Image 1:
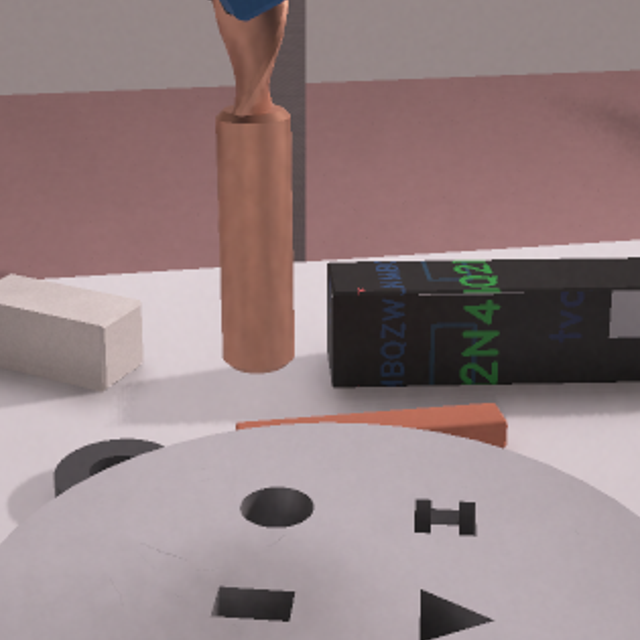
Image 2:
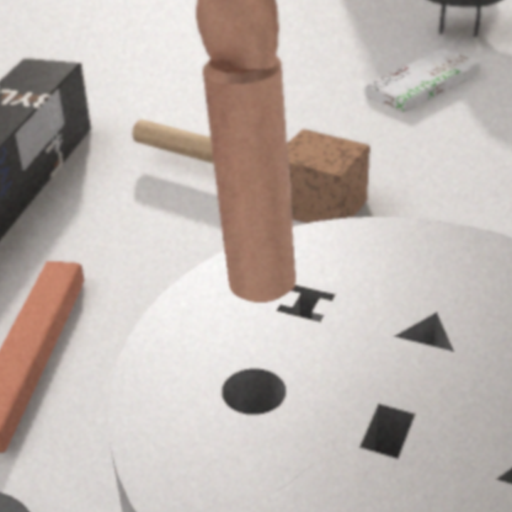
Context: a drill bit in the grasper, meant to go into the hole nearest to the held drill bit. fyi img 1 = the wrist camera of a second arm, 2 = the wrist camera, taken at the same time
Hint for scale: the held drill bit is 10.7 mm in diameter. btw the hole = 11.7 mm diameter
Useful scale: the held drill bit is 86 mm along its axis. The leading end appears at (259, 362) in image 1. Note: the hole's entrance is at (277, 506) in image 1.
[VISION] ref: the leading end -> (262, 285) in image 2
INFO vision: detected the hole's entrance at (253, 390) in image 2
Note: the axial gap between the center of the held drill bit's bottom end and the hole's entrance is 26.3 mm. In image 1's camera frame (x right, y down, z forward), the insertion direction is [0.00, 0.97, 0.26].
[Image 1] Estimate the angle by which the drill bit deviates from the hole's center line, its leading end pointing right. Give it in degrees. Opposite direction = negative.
1
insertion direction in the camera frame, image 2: [0.05, 0.81, 0.58]

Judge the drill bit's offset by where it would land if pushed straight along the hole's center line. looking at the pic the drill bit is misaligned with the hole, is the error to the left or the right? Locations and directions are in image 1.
to the left

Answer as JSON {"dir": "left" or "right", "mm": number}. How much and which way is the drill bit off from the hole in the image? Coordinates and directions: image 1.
{"dir": "left", "mm": 2.6}

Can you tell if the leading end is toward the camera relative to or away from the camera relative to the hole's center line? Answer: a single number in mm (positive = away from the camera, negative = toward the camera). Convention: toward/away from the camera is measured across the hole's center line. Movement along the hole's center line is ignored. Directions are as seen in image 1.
-2.9

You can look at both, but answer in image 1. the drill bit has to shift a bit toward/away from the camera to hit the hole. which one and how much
away, 2.9 mm
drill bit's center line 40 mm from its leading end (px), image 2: (240, 49)

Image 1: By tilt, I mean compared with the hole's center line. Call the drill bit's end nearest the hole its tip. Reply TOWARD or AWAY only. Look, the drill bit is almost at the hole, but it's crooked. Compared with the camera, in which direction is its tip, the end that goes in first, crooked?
TOWARD
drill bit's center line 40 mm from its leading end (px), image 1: (252, 99)
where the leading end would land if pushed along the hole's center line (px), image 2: (266, 404)
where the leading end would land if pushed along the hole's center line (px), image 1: (260, 517)

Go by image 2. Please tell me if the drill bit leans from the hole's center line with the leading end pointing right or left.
right

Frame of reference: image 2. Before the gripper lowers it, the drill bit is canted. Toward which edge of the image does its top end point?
Left
